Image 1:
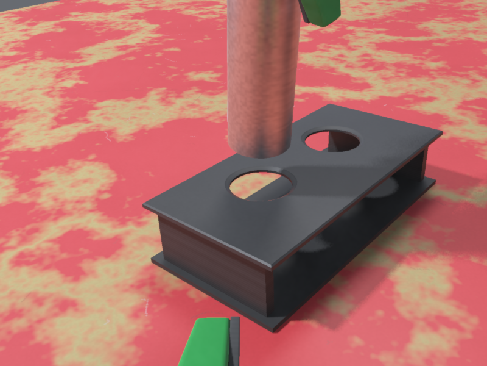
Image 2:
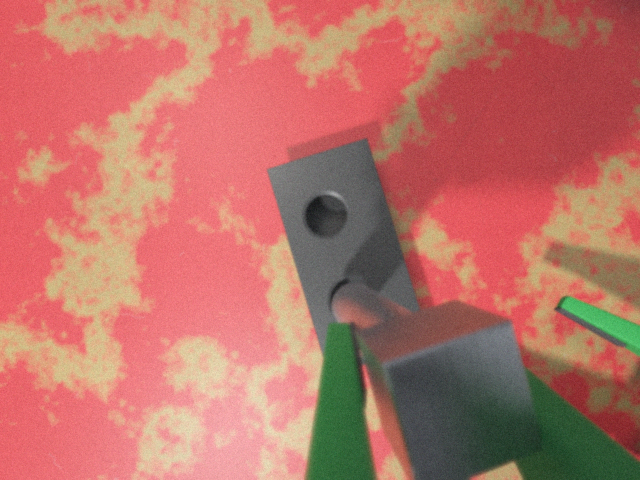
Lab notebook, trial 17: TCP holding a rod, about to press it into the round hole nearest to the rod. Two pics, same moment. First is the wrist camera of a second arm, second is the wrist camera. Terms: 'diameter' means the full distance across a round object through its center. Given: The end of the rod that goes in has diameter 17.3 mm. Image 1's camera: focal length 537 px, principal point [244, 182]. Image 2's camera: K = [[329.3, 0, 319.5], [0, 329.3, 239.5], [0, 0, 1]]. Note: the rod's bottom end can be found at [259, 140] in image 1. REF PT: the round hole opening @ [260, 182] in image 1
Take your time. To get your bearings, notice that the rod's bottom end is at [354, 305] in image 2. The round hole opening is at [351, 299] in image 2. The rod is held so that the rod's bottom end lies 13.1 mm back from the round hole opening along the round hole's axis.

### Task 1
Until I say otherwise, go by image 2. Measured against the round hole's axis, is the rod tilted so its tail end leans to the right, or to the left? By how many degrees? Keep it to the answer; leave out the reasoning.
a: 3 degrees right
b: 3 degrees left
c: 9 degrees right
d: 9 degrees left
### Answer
c

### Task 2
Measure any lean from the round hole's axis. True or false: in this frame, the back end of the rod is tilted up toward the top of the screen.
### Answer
False

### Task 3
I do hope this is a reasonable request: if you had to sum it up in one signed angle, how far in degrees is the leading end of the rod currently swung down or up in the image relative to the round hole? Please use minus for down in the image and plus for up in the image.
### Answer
+2°
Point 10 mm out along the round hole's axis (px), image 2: [353, 303]
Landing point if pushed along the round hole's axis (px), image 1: [260, 182]
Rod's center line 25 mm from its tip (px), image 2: [373, 322]
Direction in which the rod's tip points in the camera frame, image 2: [-0.13, -0.01, 0.99]
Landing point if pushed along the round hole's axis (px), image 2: [351, 299]

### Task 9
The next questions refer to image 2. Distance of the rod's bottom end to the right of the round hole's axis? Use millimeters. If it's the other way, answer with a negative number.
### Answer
0.0
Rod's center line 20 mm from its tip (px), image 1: [261, 72]
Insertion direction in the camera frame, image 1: [0.04, 0.87, 0.49]
